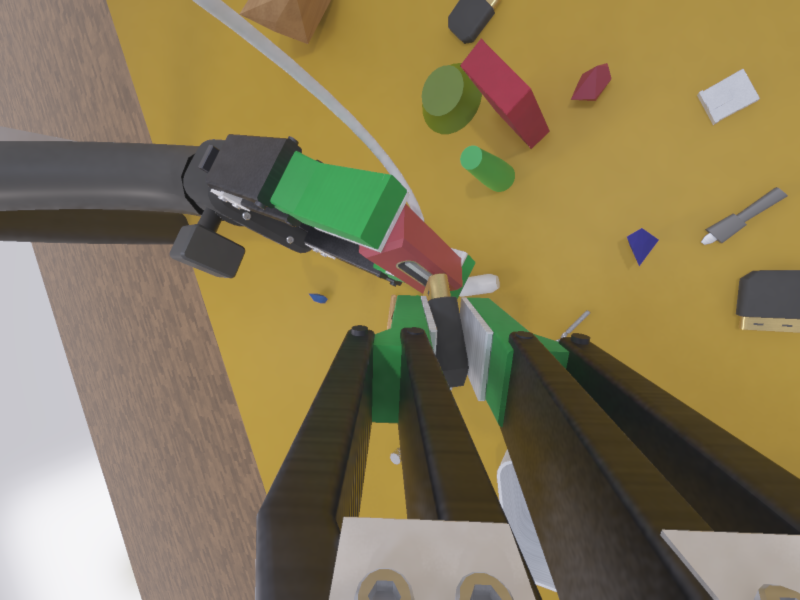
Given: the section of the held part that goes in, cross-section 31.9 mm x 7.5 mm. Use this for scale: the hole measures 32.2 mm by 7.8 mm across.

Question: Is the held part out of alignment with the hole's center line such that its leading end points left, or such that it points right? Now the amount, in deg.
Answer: Left, 8°

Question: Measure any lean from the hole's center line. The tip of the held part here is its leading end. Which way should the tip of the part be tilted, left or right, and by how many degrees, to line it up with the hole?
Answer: Right, 8 degrees

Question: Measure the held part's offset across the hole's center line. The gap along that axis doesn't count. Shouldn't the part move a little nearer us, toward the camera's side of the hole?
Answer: Yes

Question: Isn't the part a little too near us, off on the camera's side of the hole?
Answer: No

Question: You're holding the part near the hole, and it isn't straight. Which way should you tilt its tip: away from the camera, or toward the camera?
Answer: away

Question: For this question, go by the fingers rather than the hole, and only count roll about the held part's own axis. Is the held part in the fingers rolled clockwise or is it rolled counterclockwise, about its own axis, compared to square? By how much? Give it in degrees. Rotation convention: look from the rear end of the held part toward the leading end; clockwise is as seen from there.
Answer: 0°

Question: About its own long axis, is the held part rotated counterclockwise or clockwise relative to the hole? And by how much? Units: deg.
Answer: Clockwise, 35°

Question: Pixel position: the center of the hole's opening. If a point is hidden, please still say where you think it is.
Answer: (423, 277)

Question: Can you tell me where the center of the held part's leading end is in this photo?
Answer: (433, 286)

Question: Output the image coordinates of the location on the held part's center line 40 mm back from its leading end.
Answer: (448, 378)

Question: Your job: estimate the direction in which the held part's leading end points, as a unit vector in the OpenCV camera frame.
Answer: [-0.12, -0.96, 0.27]

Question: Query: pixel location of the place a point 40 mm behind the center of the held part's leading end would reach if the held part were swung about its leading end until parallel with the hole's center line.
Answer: (434, 378)

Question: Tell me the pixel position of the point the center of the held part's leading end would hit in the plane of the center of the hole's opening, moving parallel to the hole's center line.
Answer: (433, 283)

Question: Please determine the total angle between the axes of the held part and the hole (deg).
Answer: 9°
